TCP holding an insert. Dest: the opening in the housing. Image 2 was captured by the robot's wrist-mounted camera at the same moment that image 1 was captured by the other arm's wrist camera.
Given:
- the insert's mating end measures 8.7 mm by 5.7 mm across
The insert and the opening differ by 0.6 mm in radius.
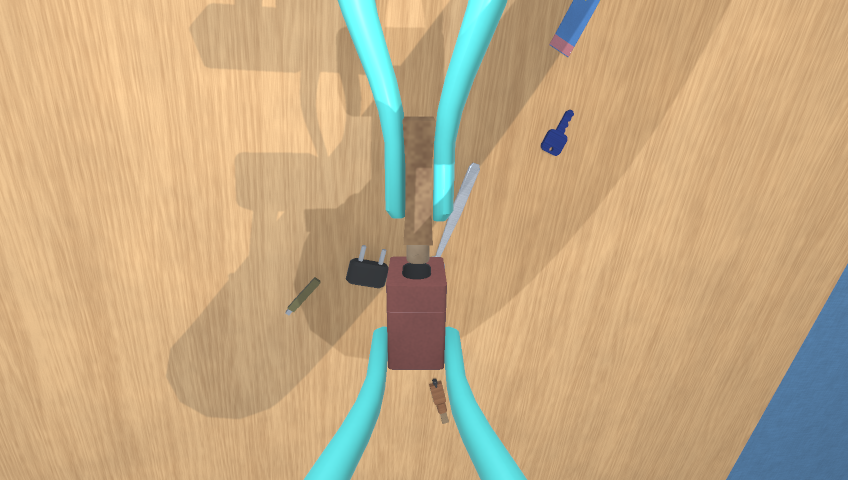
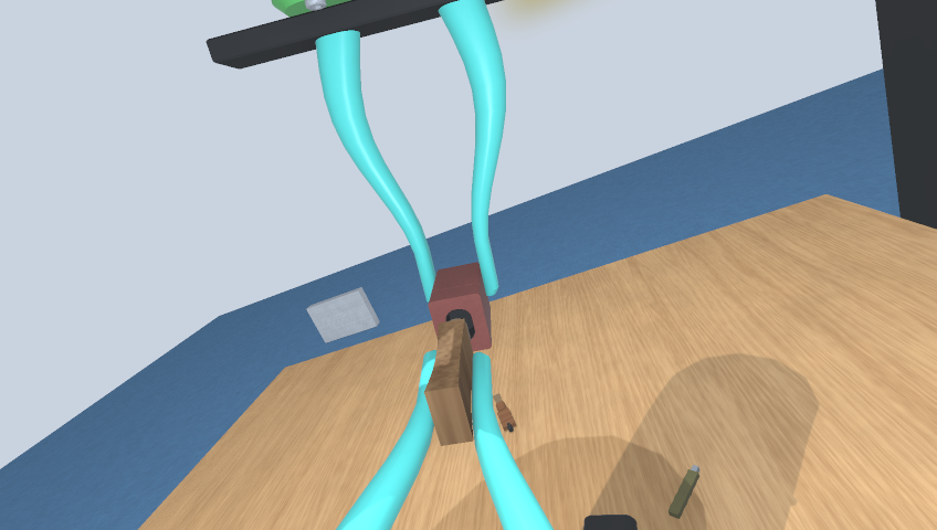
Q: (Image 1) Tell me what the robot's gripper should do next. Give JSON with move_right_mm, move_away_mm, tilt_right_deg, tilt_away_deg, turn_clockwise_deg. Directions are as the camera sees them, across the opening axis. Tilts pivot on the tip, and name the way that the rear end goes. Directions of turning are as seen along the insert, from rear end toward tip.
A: {"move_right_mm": -0.3, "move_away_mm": 0.2, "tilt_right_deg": 0, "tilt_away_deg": 0, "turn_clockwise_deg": 0}
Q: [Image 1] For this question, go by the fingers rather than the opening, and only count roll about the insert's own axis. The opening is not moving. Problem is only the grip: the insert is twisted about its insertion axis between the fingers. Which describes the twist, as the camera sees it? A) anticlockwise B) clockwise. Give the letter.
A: A
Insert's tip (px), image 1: (417, 257)
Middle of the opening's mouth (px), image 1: (416, 270)
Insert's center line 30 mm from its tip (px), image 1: (418, 134)
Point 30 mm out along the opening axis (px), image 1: (417, 150)
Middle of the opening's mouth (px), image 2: (460, 325)
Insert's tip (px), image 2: (458, 332)
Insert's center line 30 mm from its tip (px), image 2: (450, 405)
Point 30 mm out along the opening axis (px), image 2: (453, 394)
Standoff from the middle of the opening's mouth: 3.7 mm
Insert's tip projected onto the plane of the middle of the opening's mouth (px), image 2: (459, 325)
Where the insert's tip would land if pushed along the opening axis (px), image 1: (417, 270)
